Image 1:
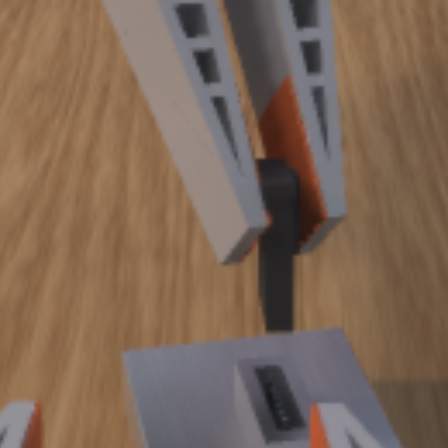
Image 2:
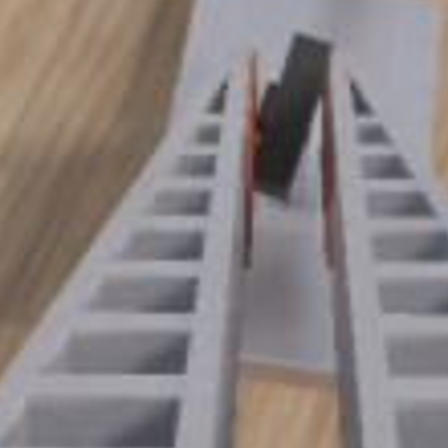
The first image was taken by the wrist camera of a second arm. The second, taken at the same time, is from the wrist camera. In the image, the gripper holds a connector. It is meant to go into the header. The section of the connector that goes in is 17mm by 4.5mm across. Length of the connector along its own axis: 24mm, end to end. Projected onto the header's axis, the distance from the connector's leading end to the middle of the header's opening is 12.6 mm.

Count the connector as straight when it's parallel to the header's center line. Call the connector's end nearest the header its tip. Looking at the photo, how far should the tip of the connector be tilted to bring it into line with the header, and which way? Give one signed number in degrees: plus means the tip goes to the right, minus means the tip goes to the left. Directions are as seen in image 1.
-3°
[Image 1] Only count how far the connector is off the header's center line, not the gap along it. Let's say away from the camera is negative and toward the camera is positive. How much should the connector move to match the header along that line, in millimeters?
+6 mm
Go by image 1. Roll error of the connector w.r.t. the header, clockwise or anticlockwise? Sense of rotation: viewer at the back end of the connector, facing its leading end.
Clockwise
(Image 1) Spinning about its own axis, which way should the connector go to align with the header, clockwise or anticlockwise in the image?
It should go anticlockwise.
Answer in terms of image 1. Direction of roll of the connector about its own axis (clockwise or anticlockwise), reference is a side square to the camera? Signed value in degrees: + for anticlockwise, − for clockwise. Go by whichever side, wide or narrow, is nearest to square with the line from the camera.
4
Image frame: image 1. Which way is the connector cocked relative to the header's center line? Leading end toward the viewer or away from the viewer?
Toward
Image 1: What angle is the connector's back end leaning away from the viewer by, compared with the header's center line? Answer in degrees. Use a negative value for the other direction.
14
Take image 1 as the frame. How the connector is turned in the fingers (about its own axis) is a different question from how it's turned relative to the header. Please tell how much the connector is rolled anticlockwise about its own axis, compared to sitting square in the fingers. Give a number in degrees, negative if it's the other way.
-18
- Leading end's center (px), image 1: (276, 314)
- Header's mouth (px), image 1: (279, 396)
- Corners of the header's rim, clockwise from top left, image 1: (253, 367), (280, 364), (306, 427), (278, 431)
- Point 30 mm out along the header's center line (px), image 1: (287, 240)
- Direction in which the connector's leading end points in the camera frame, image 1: [0.04, 0.94, 0.33]
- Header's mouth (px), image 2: (294, 139)
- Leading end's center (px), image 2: (290, 139)
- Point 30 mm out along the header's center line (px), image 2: (305, 46)
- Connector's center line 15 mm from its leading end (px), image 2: (290, 121)
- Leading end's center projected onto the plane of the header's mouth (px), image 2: (286, 173)
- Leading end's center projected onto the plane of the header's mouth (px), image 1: (273, 376)
